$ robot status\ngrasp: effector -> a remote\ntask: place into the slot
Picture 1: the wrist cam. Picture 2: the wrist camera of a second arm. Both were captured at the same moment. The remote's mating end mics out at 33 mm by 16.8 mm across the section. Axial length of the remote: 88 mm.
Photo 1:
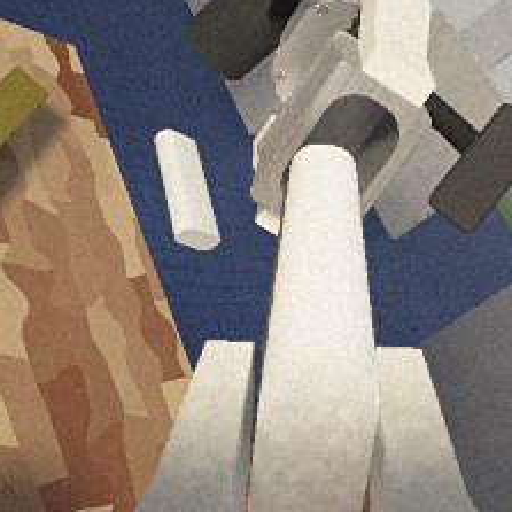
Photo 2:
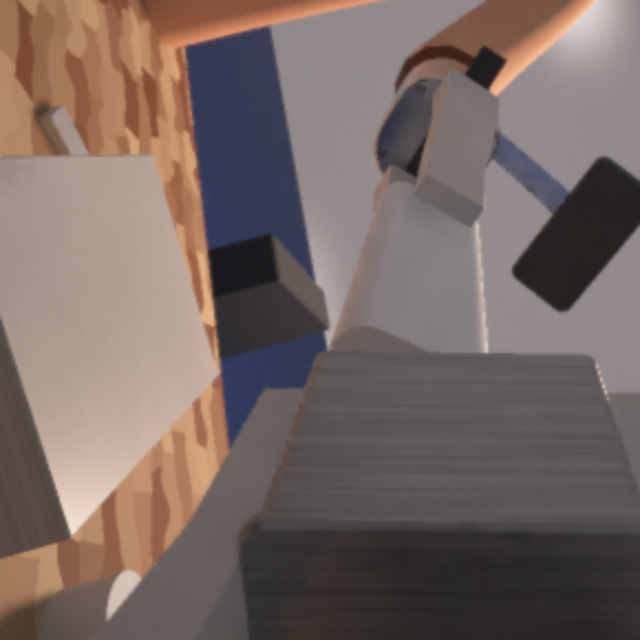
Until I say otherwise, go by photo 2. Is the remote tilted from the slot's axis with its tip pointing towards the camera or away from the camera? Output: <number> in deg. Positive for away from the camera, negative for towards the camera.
0
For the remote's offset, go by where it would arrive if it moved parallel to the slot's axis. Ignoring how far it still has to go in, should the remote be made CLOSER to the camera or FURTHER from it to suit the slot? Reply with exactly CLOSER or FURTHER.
CLOSER
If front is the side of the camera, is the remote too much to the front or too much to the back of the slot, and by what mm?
Too much to the back, 1 mm.
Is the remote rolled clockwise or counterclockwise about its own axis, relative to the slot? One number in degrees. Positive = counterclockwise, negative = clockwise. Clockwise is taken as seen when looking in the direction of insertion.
27
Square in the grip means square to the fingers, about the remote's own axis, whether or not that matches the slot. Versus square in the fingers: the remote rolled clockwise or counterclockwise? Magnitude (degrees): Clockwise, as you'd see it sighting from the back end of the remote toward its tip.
4 degrees clockwise
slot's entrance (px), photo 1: [339, 159]
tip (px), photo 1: [319, 204]
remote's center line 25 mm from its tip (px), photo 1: [317, 249]
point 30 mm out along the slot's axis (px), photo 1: [341, 204]
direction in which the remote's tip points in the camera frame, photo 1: [0.00, -0.31, 0.95]
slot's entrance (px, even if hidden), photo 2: [454, 428]
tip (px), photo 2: [408, 383]
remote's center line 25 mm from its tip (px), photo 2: [415, 319]
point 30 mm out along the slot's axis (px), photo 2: [455, 339]
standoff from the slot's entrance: 14 mm
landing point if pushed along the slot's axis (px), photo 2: [402, 430]
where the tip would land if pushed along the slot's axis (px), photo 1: [319, 183]
